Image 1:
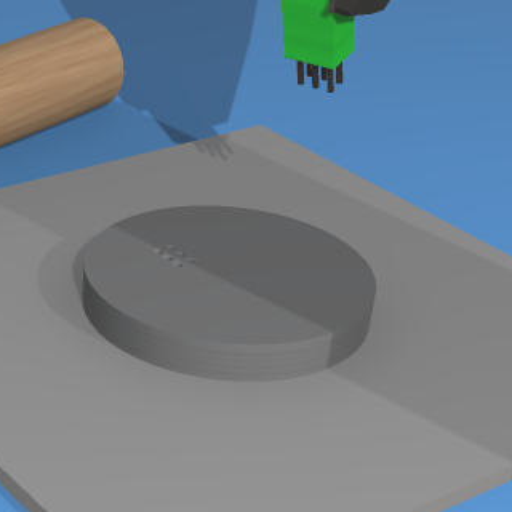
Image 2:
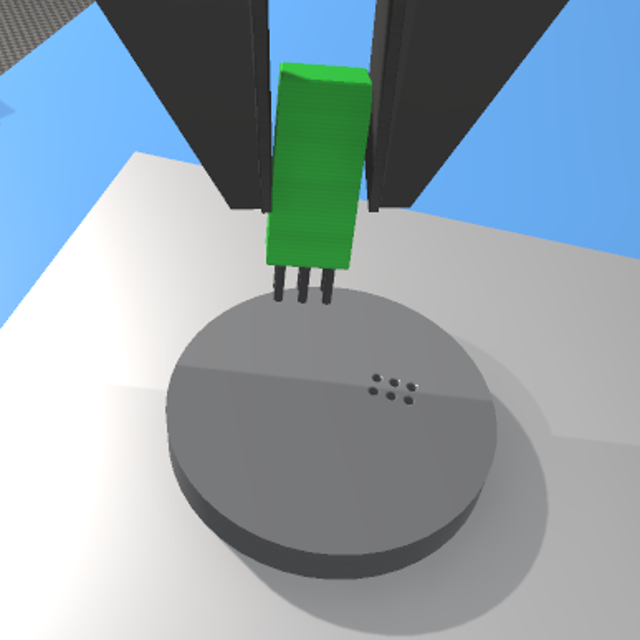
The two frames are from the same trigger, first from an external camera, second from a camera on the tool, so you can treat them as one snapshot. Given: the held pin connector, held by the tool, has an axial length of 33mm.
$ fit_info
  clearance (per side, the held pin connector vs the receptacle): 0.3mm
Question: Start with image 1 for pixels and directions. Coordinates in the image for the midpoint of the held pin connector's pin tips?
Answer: (320, 82)
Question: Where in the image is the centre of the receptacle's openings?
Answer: (173, 256)
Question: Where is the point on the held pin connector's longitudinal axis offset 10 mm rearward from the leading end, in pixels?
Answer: (318, 39)
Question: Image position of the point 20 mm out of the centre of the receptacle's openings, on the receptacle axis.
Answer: (181, 172)
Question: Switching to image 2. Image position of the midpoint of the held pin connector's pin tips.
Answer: (301, 294)
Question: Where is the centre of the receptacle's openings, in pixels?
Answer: (393, 389)
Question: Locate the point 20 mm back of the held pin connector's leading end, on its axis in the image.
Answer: (315, 165)
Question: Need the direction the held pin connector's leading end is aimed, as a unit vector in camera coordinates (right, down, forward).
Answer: [-0.08, 0.87, 0.49]
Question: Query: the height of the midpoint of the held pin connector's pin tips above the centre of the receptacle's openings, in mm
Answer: 41.5
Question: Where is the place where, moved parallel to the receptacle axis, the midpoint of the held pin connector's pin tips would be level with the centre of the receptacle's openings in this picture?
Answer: (287, 457)
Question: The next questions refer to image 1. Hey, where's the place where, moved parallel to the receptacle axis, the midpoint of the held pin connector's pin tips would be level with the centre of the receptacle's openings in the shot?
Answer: (294, 261)
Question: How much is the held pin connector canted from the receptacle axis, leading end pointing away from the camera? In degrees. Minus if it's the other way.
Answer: 11.4
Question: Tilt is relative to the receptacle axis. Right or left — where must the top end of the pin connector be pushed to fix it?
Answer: It must be pushed to the right.
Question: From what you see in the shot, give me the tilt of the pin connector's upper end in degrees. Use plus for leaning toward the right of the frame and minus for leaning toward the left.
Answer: -9.3°
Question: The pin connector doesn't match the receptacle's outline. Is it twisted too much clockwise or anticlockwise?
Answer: anticlockwise
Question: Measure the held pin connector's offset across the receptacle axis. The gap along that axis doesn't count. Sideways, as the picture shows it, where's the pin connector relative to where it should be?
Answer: Too far right
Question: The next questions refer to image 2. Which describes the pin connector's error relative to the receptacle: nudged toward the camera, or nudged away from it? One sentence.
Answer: It's nudged toward the camera.
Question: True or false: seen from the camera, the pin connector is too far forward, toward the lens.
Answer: True
